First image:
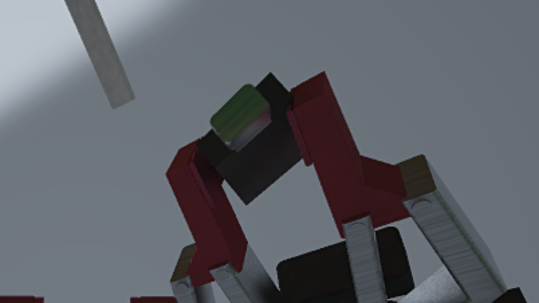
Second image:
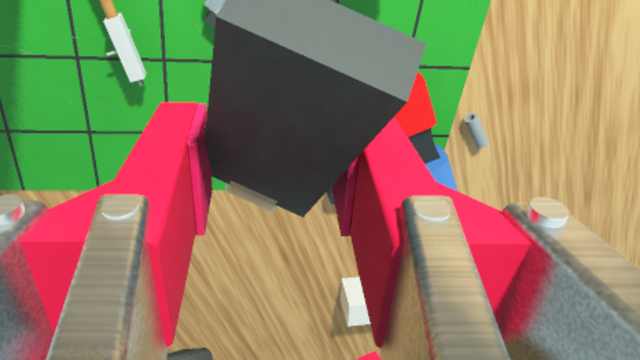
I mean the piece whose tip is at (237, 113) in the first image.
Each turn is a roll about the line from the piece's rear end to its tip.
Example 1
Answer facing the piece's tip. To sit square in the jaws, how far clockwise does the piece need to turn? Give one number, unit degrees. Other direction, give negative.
22
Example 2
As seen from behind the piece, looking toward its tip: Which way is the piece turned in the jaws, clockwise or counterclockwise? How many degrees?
clockwise, 22°
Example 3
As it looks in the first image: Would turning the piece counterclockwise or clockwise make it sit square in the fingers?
clockwise
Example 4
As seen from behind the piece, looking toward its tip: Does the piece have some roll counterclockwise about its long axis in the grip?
no
